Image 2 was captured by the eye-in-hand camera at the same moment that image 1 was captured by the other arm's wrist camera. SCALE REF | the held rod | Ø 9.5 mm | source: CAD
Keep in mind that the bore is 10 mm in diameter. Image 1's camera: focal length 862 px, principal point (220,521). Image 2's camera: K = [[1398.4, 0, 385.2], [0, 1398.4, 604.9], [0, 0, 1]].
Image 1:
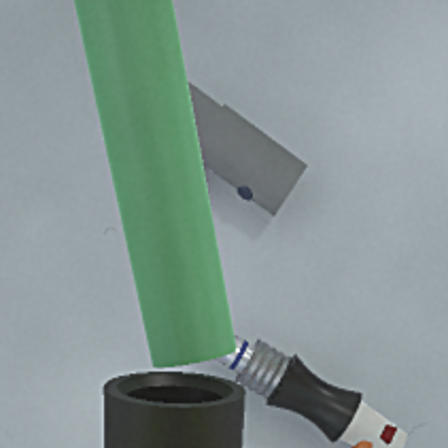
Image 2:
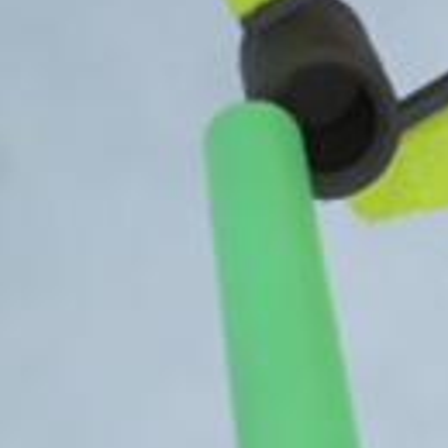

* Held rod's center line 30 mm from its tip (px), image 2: (283,352)
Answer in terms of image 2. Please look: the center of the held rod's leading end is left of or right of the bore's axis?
Left
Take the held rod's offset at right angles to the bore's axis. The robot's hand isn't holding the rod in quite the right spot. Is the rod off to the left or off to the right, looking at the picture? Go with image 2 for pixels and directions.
It's off to the left.
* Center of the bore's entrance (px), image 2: (326,126)
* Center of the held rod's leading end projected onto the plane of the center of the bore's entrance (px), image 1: (194,372)
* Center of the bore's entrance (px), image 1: (175,388)
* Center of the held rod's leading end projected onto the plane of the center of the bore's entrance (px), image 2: (251,141)
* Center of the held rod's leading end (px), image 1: (194,357)
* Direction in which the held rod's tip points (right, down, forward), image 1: [0.19, 0.93, 0.31]
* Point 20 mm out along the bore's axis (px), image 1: (180,178)
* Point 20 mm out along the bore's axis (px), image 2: (349,199)
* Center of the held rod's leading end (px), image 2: (252,146)
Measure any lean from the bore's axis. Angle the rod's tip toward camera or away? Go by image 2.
away
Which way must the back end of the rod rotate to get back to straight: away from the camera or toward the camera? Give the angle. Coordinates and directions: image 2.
Toward the camera, 14.3°
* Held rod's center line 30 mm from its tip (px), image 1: (134,56)
